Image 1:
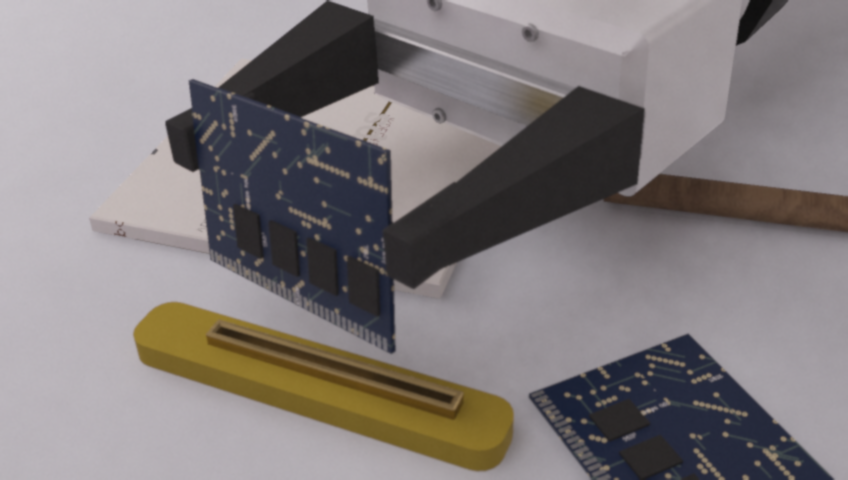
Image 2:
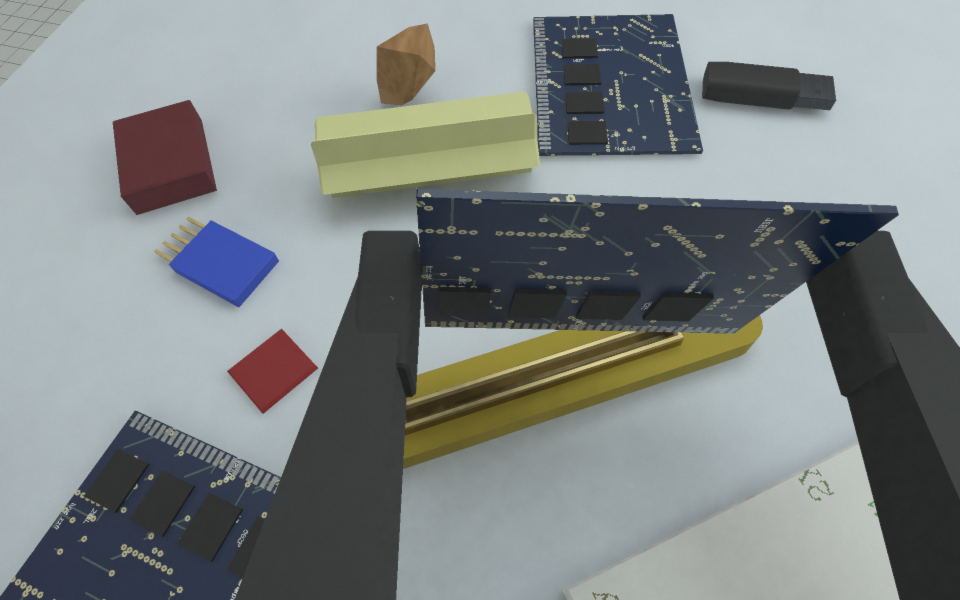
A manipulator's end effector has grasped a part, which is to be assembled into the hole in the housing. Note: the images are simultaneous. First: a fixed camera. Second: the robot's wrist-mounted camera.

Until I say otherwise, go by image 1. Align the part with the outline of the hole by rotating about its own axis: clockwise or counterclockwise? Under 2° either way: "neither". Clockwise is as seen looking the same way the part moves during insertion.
Counterclockwise

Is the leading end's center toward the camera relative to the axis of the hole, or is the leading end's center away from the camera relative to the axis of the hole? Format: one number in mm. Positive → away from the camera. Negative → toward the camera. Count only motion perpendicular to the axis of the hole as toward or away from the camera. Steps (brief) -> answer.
Image 1: leading end at (296, 303), hole at (330, 361)
Image 2: leading end at (581, 327), hole at (542, 370)
Let g be the gap along the axis, d the offset away from image 1's camera, and s the offset to the right in image 1
s ≈ -7.0 mm
In image 1 it looks 16.0 mm out along the axis: 0.72 g + 0.7 d + 0.01 s = 16.0
In image 2 it looks 7.3 mm across the axis (right is positive): 0.87 d - 0.49 s = 7.3
Solving: g = 18.0 mm, d = 4.4 mm
=> 4.4

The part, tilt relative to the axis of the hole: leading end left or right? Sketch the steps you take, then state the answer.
Leading end at (296, 303)
50 mm back along its center line: (282, 123)
If it were straight, that would be at (275, 139)
The difference has a component of 8.4 px right
At about 4.33 px/mm, that's 8.4 / 4.33 = 1.9 mm
Its top leans asin(1.9 / 50) = 2° that way, so its leading end points left
=> Left

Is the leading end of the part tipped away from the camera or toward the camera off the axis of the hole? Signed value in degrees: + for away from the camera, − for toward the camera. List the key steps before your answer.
If it were straight, the part would be seen about 49° from end-on
It's seen about 58° from end-on
Its top leans 58 - 49 = 9° away from the camera, so its leading end points toward the camera
=> -9
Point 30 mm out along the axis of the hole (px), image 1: (320, 275)
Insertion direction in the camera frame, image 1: [0.02, 0.79, 0.61]
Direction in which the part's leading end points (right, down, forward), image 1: [0.01, 0.88, 0.48]
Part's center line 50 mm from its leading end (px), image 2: (655, 212)
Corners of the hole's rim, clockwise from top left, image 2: (402, 409), (669, 323), (674, 333), (405, 420)
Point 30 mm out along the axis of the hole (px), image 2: (550, 313)
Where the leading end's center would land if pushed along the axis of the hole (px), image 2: (573, 360)
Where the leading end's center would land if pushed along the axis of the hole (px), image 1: (302, 353)
